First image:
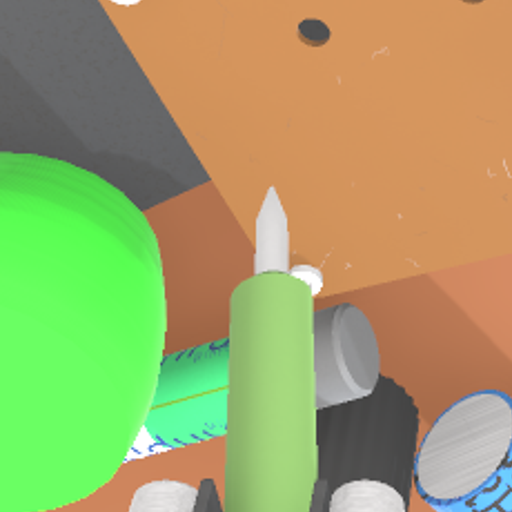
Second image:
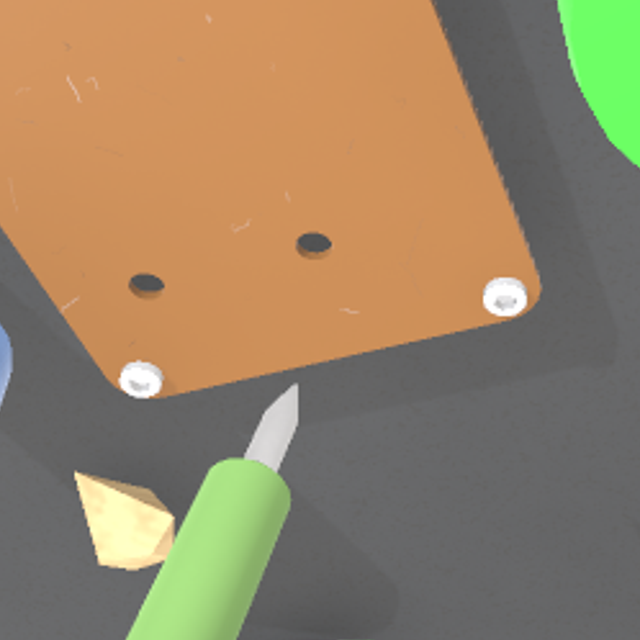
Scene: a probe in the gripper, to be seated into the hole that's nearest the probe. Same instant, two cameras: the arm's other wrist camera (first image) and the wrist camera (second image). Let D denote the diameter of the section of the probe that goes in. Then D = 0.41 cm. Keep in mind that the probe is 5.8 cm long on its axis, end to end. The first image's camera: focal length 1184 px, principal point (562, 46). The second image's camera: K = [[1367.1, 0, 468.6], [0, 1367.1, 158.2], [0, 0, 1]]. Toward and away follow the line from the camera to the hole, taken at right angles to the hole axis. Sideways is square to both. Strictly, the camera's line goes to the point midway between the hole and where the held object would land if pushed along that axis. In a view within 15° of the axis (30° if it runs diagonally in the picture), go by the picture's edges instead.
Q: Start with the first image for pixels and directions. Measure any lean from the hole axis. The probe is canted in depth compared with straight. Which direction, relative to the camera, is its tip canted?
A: Toward the camera
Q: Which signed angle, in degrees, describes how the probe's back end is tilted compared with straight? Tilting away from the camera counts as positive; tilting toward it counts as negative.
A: +4°
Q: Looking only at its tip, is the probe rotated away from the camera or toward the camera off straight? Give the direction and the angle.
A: Toward the camera, 4°
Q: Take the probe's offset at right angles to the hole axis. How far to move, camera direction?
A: 5 mm toward the camera.
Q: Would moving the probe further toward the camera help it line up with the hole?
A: Yes
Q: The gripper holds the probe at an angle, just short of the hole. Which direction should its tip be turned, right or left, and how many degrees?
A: Right, 12 degrees
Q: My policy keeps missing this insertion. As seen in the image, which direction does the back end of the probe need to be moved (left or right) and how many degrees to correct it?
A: Left, 12 degrees
